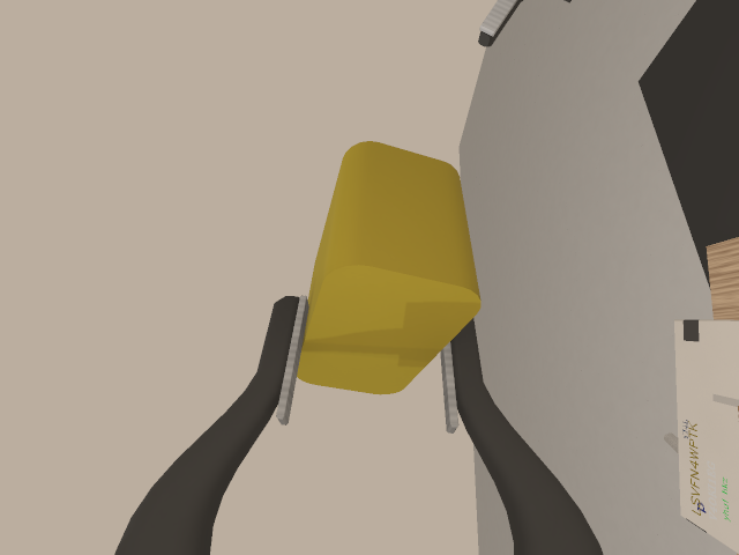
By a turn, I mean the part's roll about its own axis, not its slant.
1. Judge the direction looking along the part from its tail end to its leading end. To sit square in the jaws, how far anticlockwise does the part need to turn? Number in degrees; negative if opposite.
16.3
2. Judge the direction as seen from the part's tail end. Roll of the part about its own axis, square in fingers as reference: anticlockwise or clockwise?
clockwise
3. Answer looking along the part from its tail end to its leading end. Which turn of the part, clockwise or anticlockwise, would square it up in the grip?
anticlockwise
